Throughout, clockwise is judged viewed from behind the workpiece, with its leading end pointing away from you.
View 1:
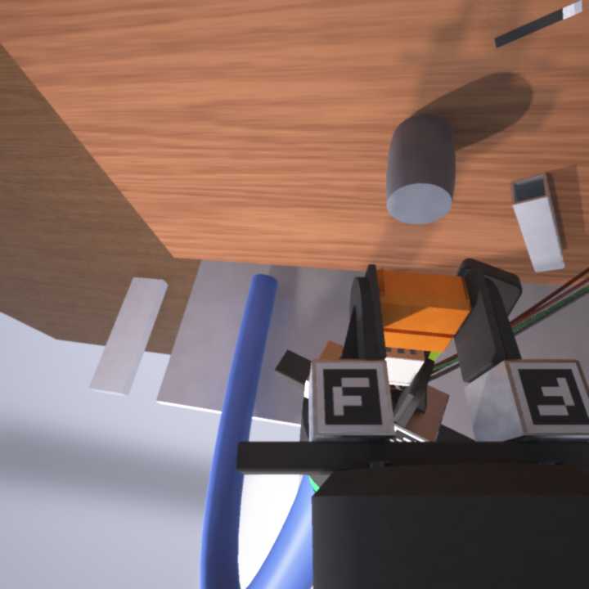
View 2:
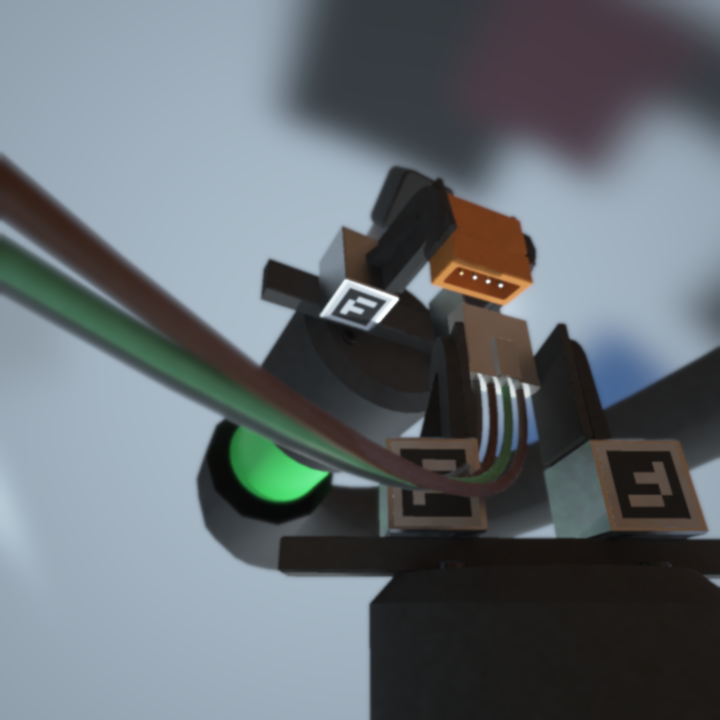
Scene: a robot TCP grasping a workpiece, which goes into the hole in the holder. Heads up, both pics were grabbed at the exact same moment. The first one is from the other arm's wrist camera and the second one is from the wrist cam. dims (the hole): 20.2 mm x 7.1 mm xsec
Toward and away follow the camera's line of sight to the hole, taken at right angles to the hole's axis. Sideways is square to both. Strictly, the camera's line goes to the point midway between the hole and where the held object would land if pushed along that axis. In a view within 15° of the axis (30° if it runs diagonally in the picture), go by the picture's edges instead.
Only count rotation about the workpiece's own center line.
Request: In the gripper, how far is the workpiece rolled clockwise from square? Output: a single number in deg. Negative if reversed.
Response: 22.5
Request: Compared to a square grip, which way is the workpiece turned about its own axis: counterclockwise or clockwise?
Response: clockwise
